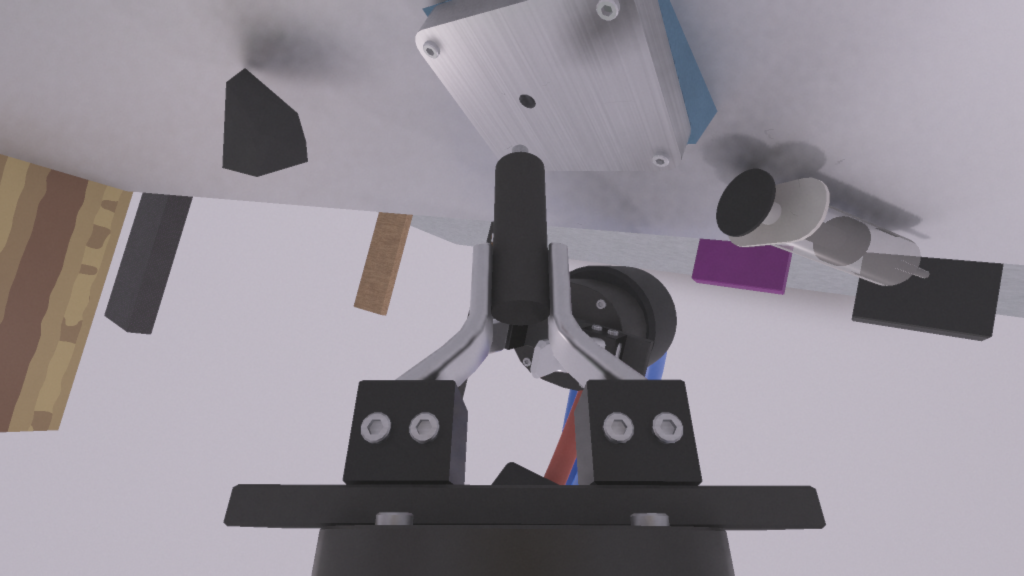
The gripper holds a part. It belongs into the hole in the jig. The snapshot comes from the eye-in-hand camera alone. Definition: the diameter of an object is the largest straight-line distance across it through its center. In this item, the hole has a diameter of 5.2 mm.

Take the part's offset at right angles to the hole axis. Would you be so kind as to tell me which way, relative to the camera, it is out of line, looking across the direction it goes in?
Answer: Toward the camera

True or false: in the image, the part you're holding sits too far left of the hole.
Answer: False

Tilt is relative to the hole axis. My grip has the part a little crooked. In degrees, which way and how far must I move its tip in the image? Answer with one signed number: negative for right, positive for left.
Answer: -19°

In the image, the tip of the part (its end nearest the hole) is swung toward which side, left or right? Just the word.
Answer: left

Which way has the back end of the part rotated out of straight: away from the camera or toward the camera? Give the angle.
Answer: Toward the camera, 16°
